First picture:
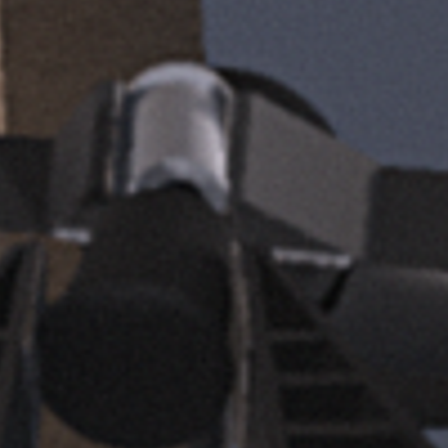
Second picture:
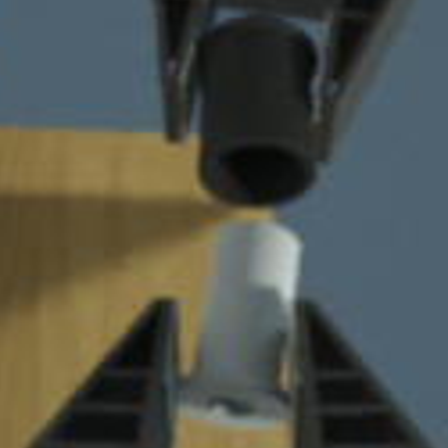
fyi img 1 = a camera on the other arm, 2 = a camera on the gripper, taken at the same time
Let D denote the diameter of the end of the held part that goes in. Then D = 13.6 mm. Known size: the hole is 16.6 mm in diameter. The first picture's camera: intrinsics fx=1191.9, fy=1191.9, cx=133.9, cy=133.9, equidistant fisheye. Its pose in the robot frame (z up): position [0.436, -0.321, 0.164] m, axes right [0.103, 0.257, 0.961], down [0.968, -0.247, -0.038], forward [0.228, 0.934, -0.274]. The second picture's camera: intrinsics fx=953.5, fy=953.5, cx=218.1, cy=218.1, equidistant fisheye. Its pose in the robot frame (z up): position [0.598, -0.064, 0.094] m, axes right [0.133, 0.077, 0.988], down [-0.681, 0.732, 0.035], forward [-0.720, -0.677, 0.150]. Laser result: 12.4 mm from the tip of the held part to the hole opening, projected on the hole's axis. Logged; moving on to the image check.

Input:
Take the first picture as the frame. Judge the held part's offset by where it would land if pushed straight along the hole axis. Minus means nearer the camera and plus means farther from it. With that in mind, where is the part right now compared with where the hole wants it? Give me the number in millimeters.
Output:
-2 mm
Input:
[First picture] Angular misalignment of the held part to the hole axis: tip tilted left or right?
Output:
right
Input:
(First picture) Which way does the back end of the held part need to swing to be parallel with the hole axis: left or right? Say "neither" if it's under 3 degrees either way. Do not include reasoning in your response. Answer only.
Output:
right
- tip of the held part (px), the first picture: [178, 201]
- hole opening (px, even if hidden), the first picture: [165, 255]
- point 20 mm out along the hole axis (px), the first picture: [185, 190]
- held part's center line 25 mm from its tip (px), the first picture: [177, 125]
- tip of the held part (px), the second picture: [257, 243]
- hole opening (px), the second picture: [257, 175]
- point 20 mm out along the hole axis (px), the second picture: [258, 276]
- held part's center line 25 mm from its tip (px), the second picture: [235, 383]
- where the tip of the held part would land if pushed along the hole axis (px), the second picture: [256, 182]
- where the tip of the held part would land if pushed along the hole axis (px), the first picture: [165, 243]
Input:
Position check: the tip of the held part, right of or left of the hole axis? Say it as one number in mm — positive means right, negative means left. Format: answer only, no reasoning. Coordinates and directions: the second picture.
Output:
0
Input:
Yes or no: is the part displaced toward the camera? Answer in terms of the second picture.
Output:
No
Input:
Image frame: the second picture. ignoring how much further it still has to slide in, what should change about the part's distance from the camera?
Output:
make it closer
